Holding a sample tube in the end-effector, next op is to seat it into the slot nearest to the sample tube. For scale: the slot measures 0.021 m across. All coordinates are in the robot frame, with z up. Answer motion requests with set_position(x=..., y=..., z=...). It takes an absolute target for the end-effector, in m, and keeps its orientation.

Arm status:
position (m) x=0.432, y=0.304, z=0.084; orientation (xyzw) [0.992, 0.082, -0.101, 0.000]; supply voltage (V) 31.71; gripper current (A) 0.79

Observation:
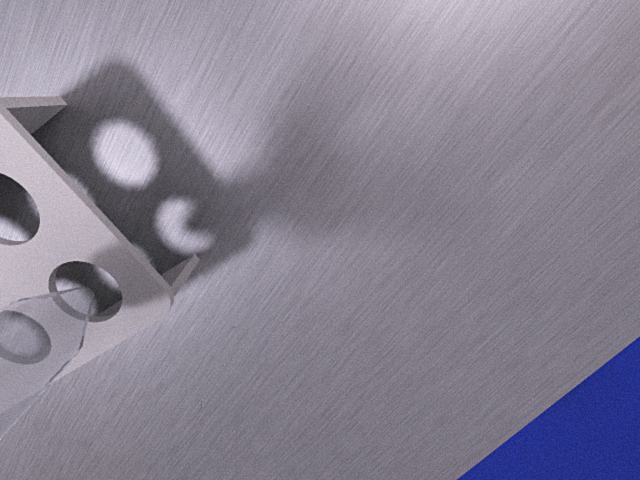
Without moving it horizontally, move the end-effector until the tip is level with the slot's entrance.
set_position(x=0.432, y=0.304, z=0.084)
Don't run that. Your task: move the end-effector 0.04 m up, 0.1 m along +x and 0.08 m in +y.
set_position(x=0.532, y=0.384, z=0.124)
